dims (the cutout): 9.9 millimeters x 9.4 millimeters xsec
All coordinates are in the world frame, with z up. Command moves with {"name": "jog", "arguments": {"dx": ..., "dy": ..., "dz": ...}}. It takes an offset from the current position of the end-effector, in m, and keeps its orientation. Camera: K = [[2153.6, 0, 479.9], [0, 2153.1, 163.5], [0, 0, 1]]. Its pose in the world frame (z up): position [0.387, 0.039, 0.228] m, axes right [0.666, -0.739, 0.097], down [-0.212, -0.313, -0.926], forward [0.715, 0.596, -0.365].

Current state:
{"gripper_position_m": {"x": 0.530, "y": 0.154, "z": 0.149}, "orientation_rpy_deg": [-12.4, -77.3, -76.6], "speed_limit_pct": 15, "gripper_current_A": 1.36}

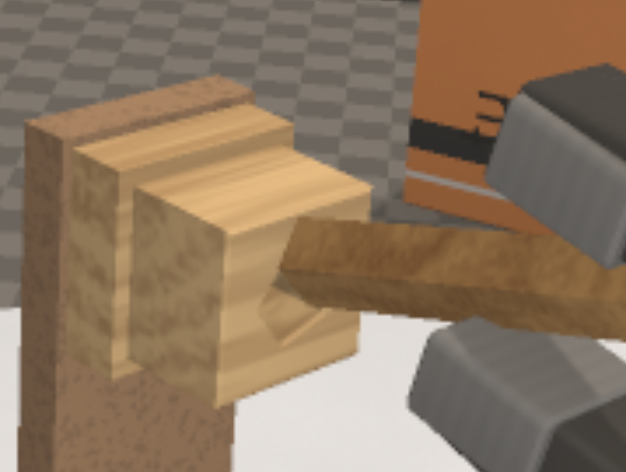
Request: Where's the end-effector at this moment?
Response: {"x": 0.530, "y": 0.154, "z": 0.149}

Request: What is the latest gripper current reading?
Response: 1.36 A

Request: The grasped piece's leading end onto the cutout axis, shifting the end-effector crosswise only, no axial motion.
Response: {"name": "jog", "arguments": {"dx": 0.000, "dy": 0.000, "dz": -0.005}}
